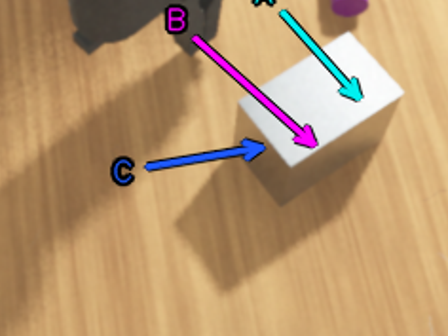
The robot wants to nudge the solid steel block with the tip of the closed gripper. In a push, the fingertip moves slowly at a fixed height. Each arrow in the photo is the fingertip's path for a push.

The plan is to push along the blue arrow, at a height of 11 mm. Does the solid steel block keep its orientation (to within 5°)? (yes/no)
yes
